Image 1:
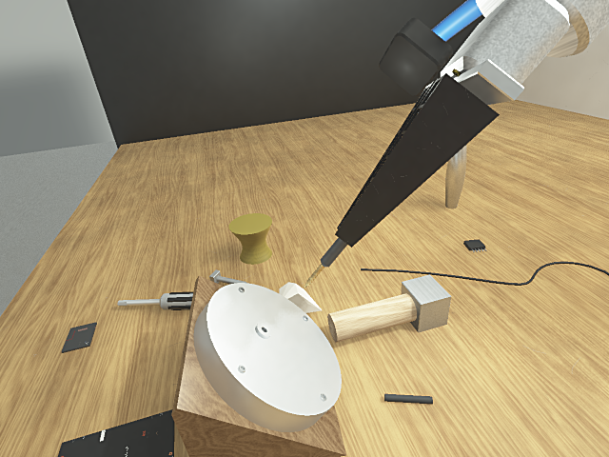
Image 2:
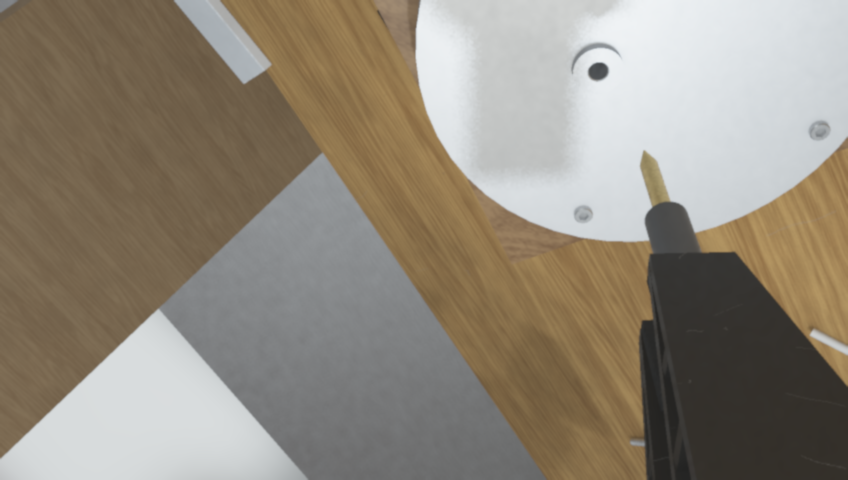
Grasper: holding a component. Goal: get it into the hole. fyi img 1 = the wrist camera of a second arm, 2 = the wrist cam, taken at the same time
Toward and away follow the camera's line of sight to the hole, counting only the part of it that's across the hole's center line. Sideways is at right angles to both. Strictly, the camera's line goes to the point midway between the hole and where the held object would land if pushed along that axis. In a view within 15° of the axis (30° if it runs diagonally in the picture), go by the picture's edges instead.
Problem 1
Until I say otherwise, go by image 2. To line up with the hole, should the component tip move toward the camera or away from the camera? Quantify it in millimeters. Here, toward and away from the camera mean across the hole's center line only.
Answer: Away, 2.3 mm
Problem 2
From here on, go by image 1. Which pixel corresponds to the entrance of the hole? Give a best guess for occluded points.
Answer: (264, 329)
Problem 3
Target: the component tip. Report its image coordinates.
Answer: (304, 287)
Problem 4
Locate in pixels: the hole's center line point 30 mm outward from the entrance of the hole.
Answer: (288, 299)
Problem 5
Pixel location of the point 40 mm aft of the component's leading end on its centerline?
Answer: (340, 243)
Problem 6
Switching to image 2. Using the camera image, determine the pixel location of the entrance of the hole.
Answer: (598, 71)
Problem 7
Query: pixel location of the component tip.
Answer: (644, 151)
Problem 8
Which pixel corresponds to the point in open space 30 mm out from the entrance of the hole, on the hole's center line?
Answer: (616, 135)
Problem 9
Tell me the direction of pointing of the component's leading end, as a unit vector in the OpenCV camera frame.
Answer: [0.03, -0.59, 0.80]
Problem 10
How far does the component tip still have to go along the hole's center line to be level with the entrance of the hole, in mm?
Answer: 42.4 mm
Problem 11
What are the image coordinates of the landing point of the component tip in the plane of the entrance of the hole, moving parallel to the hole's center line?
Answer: (614, 57)
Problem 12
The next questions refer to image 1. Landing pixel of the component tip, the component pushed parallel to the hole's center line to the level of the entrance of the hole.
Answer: (269, 329)
